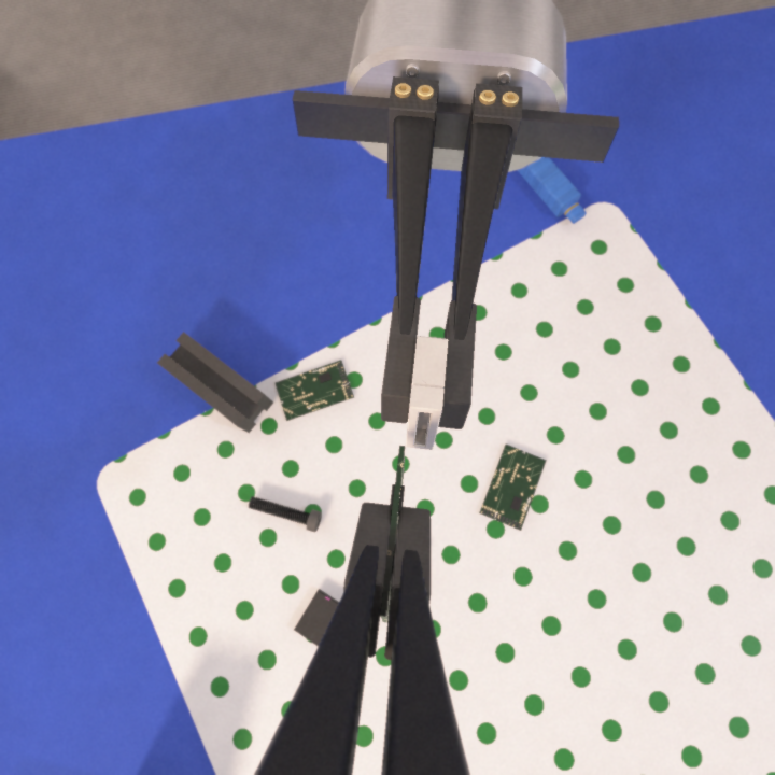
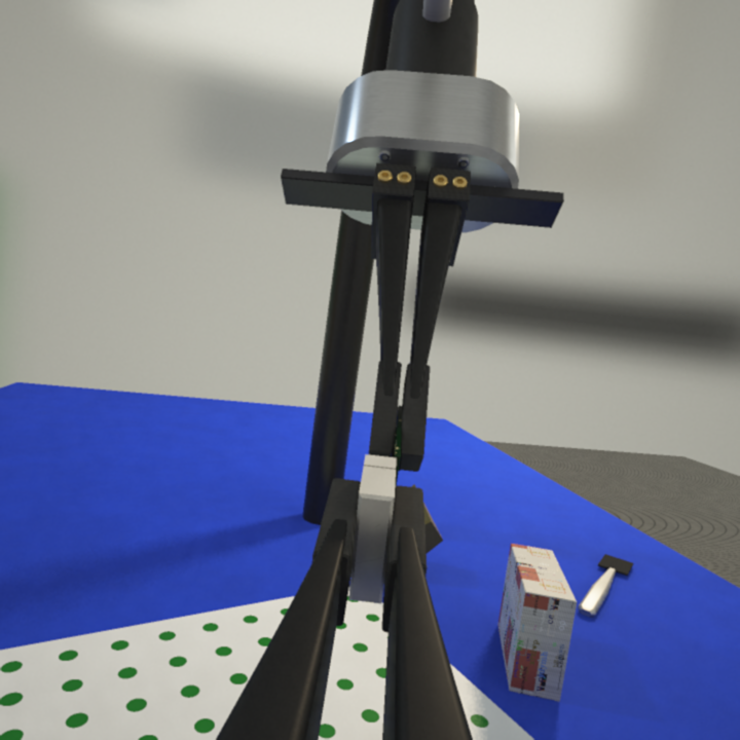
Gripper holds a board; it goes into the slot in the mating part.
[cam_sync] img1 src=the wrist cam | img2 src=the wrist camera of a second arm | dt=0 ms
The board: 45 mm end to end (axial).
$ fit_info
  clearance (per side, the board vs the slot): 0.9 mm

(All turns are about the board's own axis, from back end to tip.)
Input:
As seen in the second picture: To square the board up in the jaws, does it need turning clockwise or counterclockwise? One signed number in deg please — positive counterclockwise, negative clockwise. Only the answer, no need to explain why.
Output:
2
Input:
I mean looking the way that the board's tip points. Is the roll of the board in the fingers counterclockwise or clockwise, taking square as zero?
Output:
Counterclockwise
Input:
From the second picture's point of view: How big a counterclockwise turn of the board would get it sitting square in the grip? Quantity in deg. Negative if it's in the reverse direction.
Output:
2
